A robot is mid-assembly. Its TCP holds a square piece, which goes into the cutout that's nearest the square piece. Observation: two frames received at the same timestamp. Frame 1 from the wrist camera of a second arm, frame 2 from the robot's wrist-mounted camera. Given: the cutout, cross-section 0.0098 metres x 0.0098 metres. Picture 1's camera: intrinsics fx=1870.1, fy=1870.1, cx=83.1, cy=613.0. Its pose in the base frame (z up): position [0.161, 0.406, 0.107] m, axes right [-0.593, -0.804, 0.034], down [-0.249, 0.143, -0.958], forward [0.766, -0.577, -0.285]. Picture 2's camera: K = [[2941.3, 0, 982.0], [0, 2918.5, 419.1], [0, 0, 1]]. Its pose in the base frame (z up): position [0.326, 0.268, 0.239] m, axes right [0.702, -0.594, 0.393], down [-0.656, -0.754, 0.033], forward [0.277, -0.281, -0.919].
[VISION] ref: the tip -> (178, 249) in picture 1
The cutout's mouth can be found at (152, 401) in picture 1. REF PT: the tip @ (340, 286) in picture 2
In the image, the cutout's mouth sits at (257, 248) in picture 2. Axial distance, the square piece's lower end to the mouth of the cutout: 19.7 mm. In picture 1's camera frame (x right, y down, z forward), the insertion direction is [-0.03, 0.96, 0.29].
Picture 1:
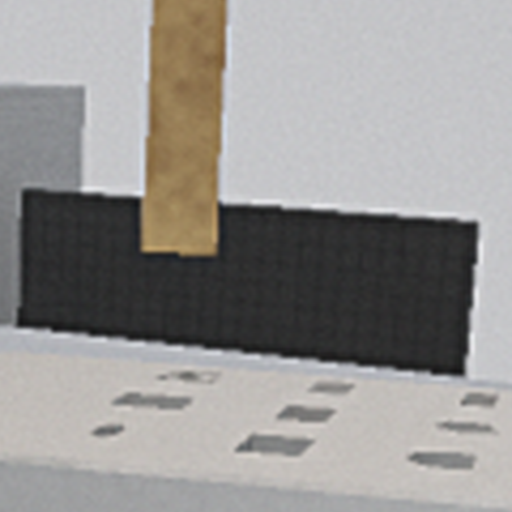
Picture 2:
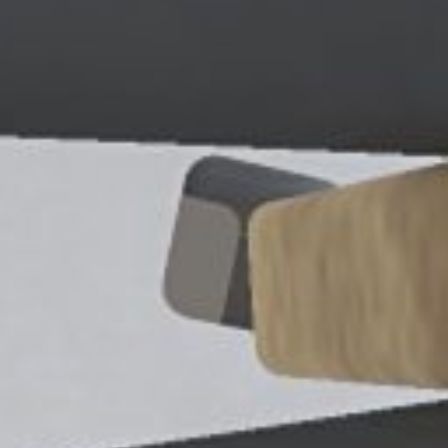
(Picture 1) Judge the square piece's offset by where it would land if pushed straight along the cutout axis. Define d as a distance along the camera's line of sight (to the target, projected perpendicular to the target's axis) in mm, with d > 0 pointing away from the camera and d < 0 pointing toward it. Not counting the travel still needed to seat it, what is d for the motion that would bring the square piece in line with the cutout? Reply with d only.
-1.1
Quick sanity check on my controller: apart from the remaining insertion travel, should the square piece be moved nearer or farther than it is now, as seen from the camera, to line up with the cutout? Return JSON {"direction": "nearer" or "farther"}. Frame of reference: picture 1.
{"direction": "nearer"}
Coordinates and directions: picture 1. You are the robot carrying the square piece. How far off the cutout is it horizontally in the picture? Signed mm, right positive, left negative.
+2.4 mm
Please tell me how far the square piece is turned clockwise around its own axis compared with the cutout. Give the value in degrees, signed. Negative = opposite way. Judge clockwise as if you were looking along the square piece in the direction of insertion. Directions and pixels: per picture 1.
-16
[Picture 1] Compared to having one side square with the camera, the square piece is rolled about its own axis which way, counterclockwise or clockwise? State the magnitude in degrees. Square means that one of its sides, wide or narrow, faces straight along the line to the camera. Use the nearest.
Unclear from this view: somewhere between 1° clockwise and 27° counterclockwise. I'd look again from closer, or from another side.
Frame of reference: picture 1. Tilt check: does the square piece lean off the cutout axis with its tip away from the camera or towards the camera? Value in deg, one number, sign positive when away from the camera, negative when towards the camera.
0
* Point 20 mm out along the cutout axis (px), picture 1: (159, 246)
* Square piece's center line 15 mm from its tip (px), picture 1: (183, 128)
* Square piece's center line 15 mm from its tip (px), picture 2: (401, 282)
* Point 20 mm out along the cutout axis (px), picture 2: (320, 240)
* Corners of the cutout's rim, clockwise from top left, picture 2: (190, 148), (355, 186), (322, 346), (155, 311)
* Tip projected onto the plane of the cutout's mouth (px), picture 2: (276, 289)
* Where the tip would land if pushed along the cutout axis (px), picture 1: (171, 400)
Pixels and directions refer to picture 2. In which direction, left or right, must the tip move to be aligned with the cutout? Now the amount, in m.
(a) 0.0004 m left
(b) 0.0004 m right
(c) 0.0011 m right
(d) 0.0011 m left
d
